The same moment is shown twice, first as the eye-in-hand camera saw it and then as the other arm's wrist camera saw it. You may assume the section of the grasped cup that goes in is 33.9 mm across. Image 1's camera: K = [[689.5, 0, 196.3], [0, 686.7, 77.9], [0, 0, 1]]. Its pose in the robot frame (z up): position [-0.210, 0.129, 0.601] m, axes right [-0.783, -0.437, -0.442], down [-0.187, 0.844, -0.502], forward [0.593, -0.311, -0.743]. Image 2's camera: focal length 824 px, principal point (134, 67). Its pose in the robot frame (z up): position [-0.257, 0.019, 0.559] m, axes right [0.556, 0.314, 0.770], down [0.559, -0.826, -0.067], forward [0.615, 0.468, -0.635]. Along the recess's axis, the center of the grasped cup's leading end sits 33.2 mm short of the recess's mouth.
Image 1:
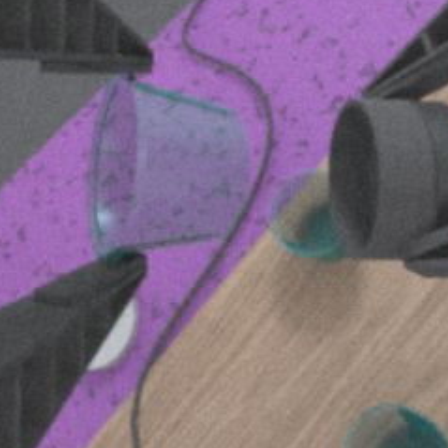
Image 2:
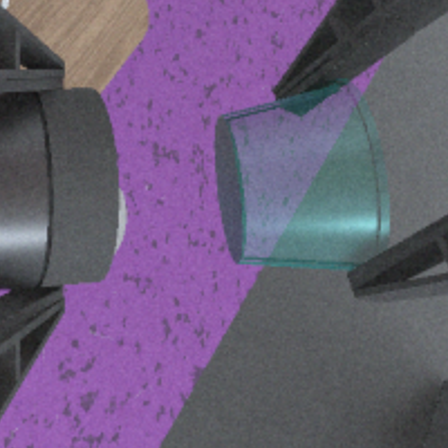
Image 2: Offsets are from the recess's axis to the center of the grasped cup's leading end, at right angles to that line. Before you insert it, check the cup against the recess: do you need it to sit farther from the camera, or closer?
Closer
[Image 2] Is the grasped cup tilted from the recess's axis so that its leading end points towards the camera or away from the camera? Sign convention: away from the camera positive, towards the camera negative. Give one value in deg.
16
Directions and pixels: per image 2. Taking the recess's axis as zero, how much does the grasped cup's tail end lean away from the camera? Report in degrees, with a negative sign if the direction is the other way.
-16
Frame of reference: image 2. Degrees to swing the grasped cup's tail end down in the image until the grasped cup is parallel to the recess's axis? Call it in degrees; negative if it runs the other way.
3
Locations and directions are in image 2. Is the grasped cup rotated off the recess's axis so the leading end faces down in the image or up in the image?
down
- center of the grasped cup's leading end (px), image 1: (220, 173)
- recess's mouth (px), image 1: (351, 178)
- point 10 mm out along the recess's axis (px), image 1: (313, 177)
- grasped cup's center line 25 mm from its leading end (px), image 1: (127, 165)
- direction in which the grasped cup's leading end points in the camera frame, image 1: [0.93, 0.12, 0.36]
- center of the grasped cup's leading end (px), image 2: (227, 188)
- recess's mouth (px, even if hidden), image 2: (91, 183)
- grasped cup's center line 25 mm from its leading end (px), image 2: (334, 177)
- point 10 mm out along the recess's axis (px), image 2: (135, 181)
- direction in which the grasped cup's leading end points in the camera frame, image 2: [-0.99, 0.09, -0.06]
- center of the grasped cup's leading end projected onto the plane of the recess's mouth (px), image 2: (87, 195)
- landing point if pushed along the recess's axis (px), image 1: (345, 174)
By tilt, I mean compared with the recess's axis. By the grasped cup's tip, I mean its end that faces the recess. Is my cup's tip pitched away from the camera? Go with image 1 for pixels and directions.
Yes.
